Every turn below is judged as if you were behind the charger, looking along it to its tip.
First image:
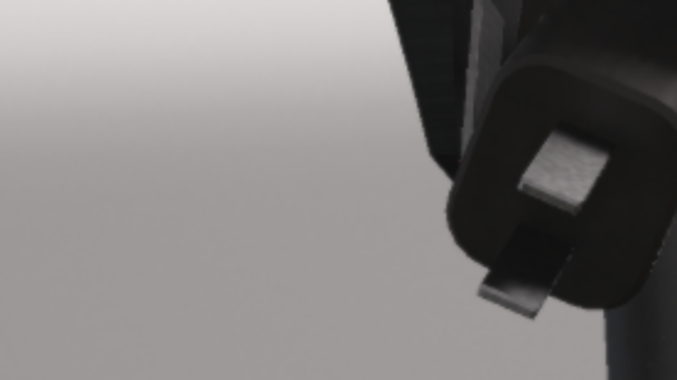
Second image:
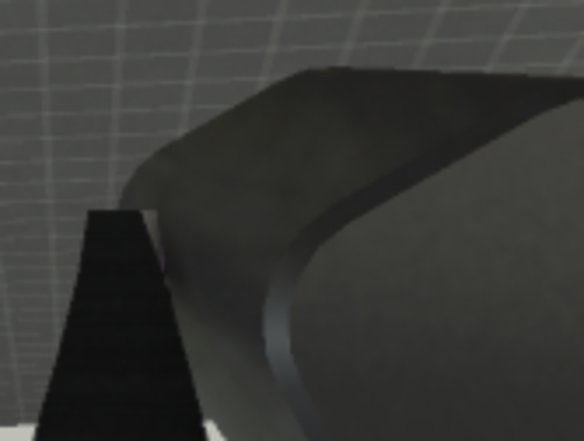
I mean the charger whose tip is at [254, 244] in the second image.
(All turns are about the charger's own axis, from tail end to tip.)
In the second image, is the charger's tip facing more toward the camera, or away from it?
away
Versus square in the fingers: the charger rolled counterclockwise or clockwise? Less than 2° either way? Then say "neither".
counterclockwise
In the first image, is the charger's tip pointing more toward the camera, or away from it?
toward
